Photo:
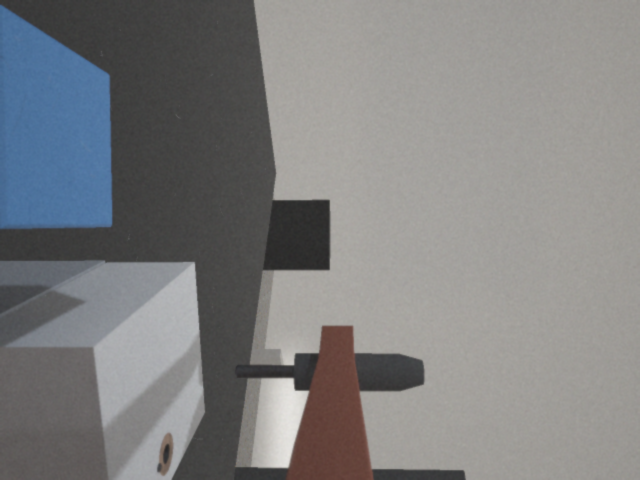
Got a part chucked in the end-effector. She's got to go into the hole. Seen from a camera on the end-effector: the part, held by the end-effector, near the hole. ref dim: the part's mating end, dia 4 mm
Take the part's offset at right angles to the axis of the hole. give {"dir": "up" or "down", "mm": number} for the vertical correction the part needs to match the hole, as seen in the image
{"dir": "down", "mm": 21.3}

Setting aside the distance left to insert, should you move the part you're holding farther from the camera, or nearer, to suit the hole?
Nearer
